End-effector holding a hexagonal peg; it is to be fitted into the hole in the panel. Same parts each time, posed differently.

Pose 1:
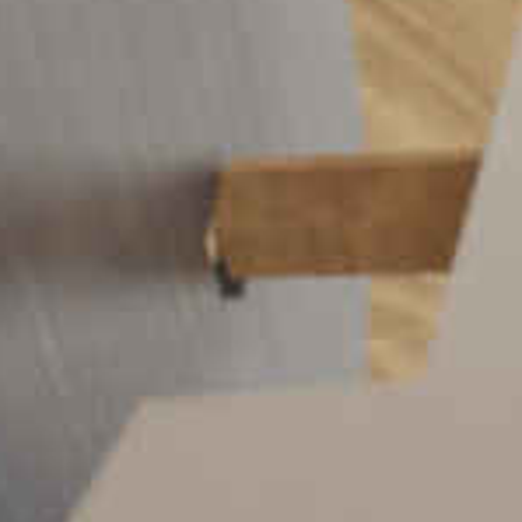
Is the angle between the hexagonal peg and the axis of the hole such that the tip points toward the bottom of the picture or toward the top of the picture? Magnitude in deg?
up, 2.1°

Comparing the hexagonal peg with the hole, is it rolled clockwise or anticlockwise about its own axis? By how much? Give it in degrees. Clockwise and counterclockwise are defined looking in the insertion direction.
anticlockwise, 13.8°

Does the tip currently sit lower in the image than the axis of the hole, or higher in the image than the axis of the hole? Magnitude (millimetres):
higher, 1.9 mm

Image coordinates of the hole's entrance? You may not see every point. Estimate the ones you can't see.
[231, 240]

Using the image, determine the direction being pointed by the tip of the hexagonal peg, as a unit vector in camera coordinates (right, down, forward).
[-0.99, 0.03, 0.10]

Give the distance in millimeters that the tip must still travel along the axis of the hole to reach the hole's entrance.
0.3 mm

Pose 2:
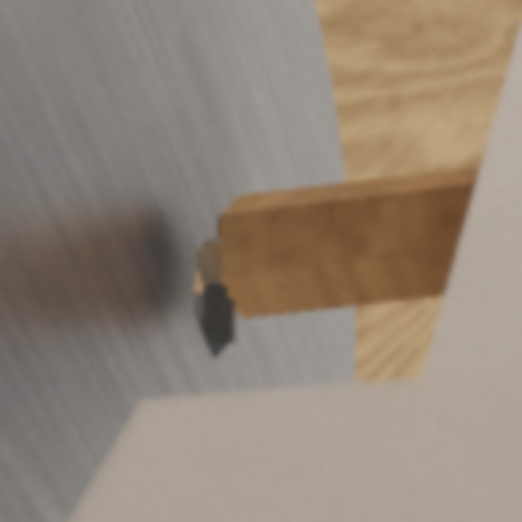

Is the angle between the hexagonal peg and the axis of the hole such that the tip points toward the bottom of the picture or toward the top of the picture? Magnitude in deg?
down, 0.9°

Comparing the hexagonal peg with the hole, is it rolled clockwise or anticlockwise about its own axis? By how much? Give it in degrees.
anticlockwise, 5.7°

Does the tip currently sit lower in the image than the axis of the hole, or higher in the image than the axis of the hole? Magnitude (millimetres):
higher, 3.2 mm

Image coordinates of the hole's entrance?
[217, 298]

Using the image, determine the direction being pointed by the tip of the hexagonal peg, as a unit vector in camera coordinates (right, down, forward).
[-0.99, 0.12, 0.10]

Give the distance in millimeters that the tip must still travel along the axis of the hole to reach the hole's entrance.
3.0 mm

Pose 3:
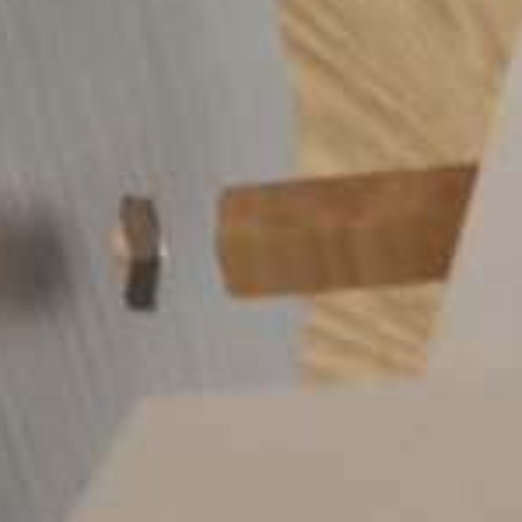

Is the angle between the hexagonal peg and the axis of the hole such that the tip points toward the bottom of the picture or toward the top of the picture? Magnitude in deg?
0.0°

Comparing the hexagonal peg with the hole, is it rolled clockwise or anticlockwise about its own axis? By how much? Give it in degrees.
0.0°

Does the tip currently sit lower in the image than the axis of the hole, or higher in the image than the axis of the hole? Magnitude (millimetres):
0.0 mm

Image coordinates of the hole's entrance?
[140, 252]

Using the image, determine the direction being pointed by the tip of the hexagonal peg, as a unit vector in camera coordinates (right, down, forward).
[-0.99, 0.09, 0.08]

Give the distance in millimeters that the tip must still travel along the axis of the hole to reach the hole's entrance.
7.8 mm

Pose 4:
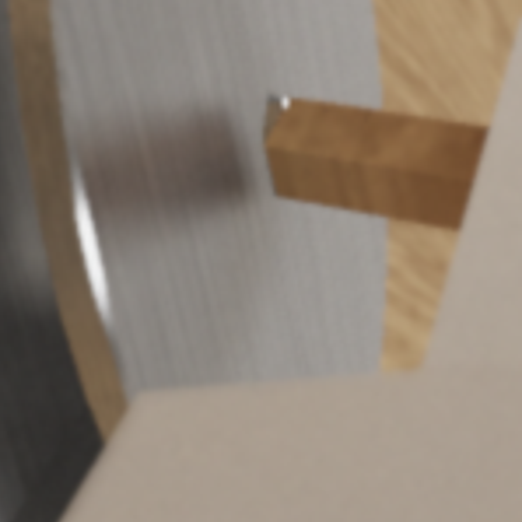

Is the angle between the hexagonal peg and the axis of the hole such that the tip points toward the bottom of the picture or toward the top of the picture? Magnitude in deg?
up, 11.3°

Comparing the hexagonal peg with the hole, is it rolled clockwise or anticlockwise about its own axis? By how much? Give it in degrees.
anticlockwise, 6.0°

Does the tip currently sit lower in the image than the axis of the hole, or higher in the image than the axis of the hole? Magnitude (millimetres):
lower, 0.4 mm

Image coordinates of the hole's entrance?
[280, 145]

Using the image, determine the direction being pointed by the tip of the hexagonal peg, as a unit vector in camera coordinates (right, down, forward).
[-0.88, -0.14, 0.46]

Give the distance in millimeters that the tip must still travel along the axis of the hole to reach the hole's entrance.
2.8 mm

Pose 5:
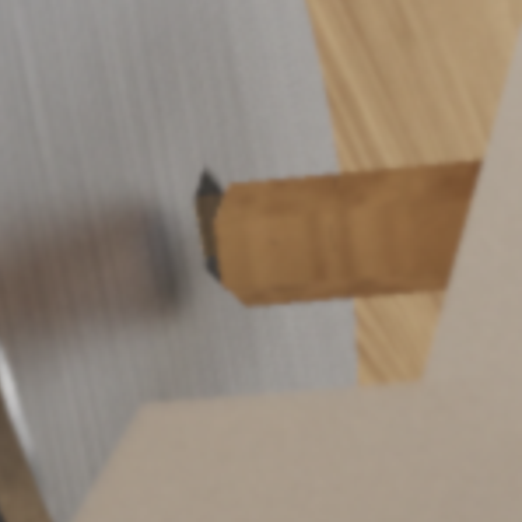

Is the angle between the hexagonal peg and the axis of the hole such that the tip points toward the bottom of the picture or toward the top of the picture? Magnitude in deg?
up, 4.0°

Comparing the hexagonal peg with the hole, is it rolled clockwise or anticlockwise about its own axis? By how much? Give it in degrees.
anticlockwise, 2.9°

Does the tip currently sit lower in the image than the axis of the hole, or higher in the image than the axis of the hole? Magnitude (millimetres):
lower, 1.7 mm

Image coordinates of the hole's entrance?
[217, 228]

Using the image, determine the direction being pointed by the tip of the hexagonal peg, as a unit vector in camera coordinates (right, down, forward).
[-0.99, 0.09, 0.08]

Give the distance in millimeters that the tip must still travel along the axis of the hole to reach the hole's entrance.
2.7 mm

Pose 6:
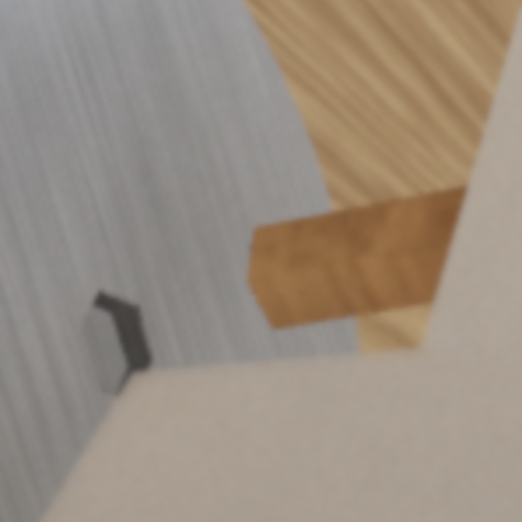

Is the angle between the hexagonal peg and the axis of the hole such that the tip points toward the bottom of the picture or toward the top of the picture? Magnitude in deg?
up, 4.1°

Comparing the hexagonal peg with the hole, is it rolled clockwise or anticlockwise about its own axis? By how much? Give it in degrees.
anticlockwise, 23.7°

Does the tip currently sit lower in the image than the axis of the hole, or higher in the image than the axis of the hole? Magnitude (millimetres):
higher, 2.4 mm

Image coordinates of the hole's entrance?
[119, 345]

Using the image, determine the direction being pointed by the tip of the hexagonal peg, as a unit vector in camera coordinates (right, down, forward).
[-0.93, 0.18, 0.33]

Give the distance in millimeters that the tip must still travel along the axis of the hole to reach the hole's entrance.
17.7 mm

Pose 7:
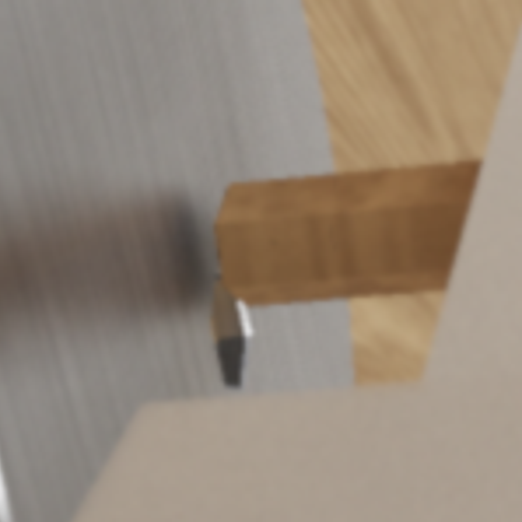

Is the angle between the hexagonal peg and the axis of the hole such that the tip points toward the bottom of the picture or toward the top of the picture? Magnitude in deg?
up, 1.8°

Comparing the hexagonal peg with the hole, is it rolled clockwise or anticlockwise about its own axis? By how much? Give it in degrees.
clockwise, 11.4°

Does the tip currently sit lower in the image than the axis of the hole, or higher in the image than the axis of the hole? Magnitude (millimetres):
higher, 6.8 mm

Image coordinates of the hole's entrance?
[231, 329]

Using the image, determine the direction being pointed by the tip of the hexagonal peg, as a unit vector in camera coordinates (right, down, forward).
[-0.99, 0.09, 0.08]

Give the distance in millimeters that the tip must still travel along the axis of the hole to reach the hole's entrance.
1.6 mm

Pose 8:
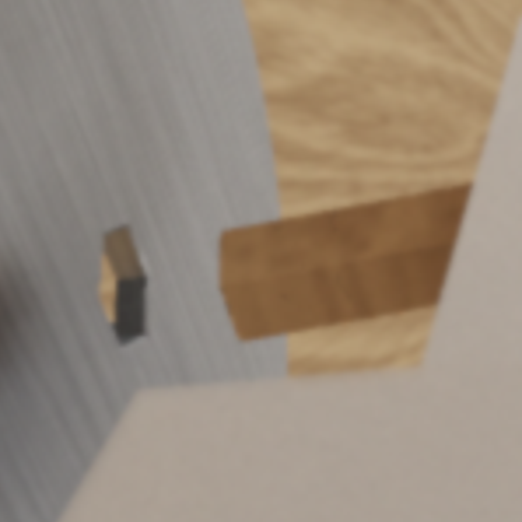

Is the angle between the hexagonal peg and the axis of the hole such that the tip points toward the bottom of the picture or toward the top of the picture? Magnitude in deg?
down, 3.9°

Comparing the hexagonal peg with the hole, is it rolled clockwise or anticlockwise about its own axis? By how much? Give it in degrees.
clockwise, 8.9°

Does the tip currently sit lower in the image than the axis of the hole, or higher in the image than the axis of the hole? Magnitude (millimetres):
lower, 1.1 mm

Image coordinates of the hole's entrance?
[126, 286]

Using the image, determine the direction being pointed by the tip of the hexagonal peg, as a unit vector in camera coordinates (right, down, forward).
[-0.98, 0.19, 0.05]

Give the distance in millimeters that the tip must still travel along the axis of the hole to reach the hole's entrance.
9.6 mm
